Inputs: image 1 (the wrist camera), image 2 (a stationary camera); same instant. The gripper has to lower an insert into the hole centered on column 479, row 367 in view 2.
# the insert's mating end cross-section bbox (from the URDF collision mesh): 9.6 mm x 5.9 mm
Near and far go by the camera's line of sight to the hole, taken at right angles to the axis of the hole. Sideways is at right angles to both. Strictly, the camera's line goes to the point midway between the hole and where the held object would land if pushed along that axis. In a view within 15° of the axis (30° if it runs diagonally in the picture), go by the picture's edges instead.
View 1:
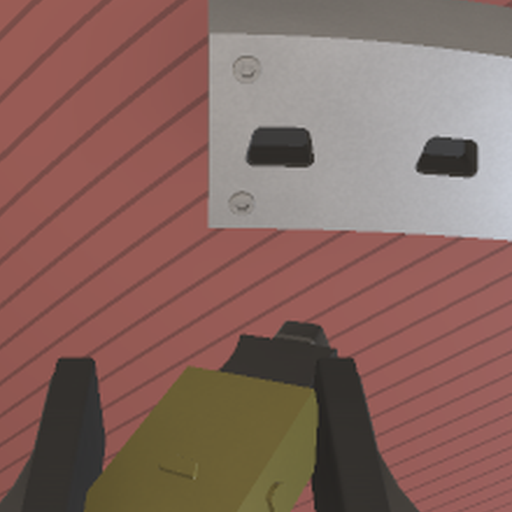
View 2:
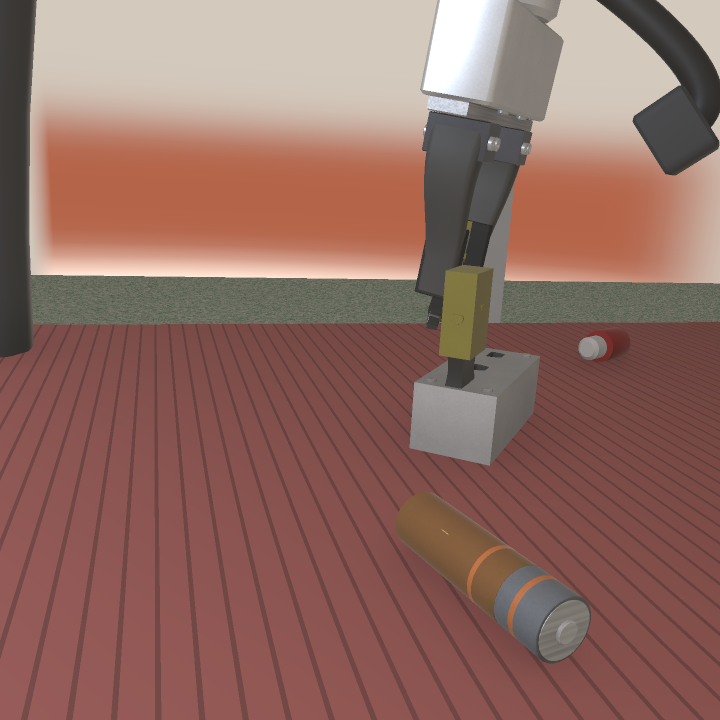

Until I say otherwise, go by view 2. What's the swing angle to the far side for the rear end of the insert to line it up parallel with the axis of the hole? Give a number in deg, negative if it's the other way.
-29

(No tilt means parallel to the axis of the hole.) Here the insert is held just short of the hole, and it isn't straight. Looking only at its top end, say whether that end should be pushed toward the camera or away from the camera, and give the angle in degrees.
Toward the camera, 29°

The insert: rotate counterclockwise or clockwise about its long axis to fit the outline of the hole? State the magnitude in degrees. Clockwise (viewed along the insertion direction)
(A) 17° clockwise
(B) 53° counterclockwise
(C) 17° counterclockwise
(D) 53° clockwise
A

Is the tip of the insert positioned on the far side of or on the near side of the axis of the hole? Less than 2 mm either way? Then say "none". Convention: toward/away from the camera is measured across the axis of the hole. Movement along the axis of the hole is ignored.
Far side

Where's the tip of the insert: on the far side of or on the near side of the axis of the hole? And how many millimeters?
31 mm to the far side

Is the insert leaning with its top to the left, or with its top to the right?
Top to the right

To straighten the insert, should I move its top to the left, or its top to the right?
Top to the left
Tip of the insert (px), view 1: (305, 334)
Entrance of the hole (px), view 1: (449, 157)
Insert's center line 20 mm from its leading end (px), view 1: (254, 410)
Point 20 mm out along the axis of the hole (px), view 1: (485, 228)
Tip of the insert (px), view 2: (431, 327)
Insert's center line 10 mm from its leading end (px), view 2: (436, 308)
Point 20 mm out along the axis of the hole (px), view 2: (483, 324)
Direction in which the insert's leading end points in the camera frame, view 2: [-0.27, 0.94, -0.21]
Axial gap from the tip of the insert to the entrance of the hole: 10 mm
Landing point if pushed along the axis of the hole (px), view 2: (430, 347)
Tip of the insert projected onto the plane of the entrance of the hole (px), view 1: (300, 296)

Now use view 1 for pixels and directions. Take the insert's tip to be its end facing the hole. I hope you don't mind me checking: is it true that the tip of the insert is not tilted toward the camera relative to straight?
Yes

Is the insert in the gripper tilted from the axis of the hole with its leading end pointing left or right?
Right

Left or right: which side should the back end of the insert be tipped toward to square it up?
Right

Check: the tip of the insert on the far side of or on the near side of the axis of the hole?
Far side

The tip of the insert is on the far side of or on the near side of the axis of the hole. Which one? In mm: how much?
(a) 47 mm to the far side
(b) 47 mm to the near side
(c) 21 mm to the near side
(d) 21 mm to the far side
d
